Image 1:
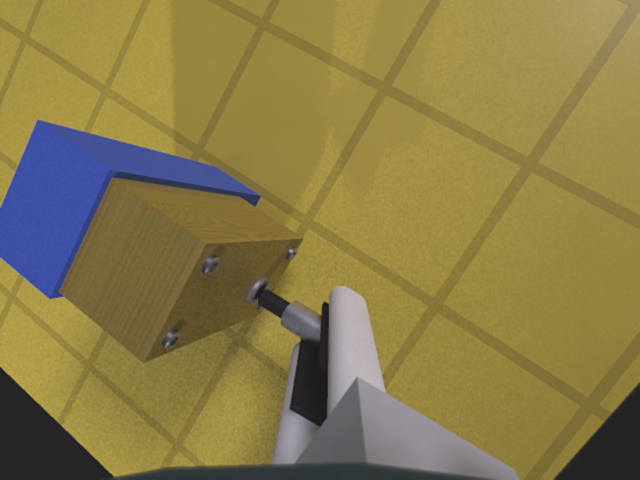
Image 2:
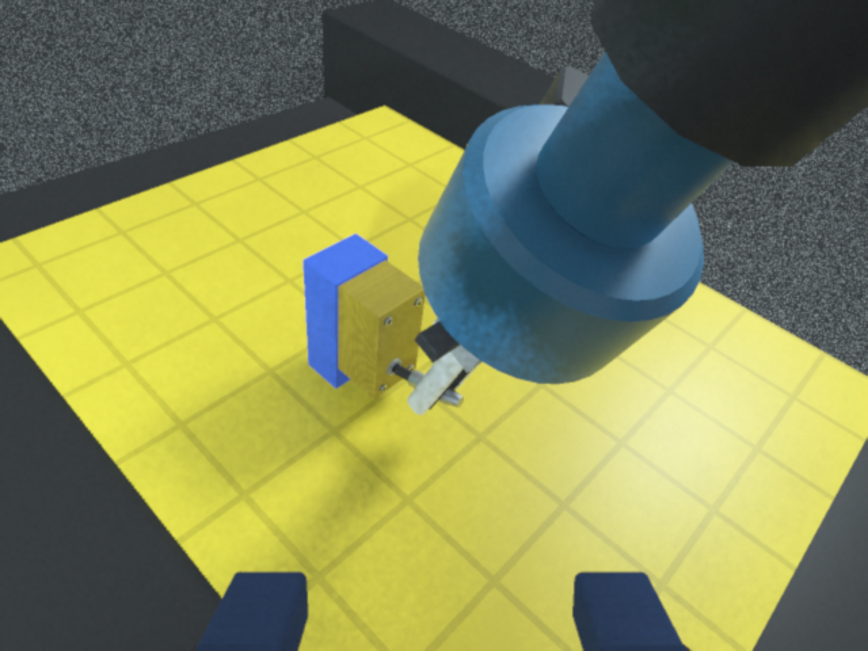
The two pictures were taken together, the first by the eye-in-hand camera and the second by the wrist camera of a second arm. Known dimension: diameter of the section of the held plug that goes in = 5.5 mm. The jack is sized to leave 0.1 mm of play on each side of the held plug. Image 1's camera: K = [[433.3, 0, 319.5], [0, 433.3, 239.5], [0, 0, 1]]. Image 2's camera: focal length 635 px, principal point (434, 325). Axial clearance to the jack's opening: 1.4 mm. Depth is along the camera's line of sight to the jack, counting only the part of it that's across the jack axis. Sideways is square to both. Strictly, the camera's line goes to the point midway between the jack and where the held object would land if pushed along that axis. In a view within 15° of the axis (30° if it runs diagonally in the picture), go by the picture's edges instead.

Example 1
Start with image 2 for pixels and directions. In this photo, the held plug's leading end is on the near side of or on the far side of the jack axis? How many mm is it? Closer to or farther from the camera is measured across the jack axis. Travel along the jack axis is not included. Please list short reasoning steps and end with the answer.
Image 2: tip at (396, 369), jack at (395, 367)
Image 1: tip at (262, 296), jack at (259, 292)
Let g be the gap along the axis, d the offset away from image 2's camera, and s the offset downward in image 2
s ≈ 0.2 mm
In image 2 it looks 1.0 mm out along the axis: 0.9 g + 0.44 d = 1.0
In image 1 it looks 0.6 mm across the axis (down is positive): -0.81 d + 0.58 s = 0.6
Solving: g = 1.4 mm, d = -0.6 mm
So: Near side, 0.6 mm

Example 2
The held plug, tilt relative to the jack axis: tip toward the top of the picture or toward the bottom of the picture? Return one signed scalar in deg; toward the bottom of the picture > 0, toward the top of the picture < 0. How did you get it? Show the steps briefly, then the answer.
Tip at (396, 369)
30 mm back along its center line: (443, 393)
If it were straight, that would be at (438, 403)
The difference has a component of 10.4 px toward the top of the picture
At about 2.01 px/mm, that's 10.4 / 2.01 = 5.2 mm
Its tail end leans asin(5.2 / 30) = 10° that way, so its tip points toward the bottom of the picture
So: +10
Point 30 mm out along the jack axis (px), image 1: (338, 348)
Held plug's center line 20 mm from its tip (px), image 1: (313, 328)
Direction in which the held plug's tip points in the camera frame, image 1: [-0.81, -0.42, 0.40]
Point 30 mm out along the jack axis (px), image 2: (437, 401)
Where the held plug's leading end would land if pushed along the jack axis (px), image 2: (394, 367)
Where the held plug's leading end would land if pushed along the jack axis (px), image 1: (258, 293)
